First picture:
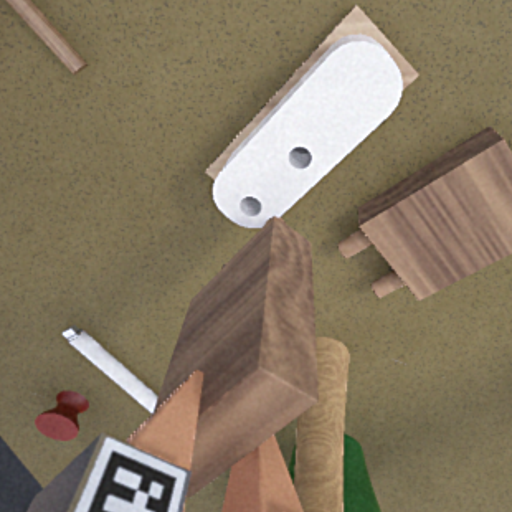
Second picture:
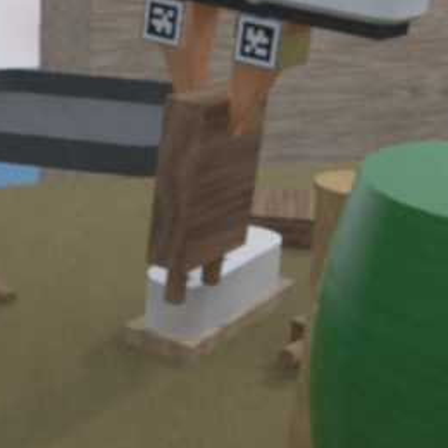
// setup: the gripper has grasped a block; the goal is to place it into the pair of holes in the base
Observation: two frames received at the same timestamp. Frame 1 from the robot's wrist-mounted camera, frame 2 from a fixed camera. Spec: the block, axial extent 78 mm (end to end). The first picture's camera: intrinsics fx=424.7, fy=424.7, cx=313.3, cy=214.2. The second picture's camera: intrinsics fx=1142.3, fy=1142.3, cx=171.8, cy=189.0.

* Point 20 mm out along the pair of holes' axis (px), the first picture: (266, 209)
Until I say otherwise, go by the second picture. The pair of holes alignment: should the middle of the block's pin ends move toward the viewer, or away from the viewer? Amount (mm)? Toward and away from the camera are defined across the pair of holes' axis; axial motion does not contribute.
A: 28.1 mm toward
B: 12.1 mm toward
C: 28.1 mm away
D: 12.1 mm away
C
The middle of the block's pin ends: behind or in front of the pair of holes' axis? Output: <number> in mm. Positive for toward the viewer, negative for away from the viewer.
28.1
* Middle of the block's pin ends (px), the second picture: (192, 291)
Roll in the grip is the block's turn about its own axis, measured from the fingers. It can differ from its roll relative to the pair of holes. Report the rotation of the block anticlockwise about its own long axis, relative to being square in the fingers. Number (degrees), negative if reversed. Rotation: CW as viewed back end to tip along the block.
0.0
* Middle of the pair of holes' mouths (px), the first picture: (274, 183)
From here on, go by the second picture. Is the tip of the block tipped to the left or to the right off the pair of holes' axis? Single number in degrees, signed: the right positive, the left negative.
-4.4
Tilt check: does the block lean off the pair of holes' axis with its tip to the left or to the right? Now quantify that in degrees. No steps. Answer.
4.4° left
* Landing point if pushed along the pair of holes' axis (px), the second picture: (192, 295)
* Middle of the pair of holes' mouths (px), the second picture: (201, 267)
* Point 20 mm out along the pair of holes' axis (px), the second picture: (204, 221)
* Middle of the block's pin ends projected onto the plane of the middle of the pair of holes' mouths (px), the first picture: (253, 246)
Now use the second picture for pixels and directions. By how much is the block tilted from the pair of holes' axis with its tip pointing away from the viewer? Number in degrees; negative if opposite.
-0.9
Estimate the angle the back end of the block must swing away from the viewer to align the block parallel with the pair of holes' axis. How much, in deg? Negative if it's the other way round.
-0.9
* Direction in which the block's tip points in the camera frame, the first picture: [-0.03, -0.48, 0.88]
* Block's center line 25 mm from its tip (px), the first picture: (246, 289)
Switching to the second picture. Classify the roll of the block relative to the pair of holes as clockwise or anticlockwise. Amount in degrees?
1.4° anticlockwise
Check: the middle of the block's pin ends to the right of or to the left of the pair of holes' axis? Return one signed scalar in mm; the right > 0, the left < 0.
-3.2
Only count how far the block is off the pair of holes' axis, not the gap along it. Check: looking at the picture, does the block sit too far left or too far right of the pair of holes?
Too far left
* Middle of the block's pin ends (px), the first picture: (253, 248)
